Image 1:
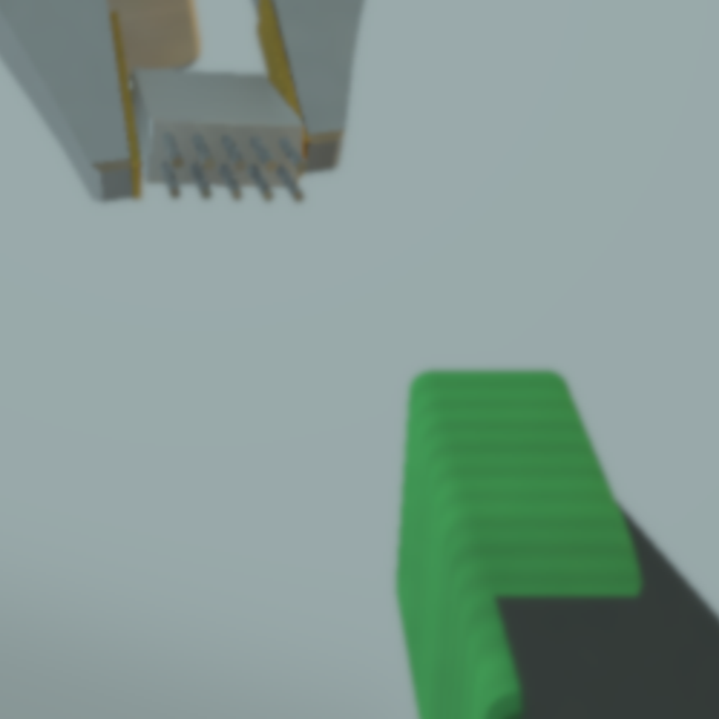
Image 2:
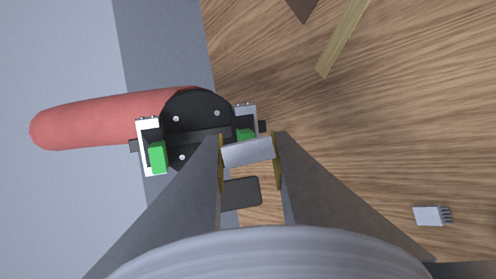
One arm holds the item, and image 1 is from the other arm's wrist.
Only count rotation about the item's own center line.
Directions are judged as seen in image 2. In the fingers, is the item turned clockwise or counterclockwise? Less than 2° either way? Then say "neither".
Counterclockwise
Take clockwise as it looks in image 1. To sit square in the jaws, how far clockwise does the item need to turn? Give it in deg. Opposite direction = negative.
-10
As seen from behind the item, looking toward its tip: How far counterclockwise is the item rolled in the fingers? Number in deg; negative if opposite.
10
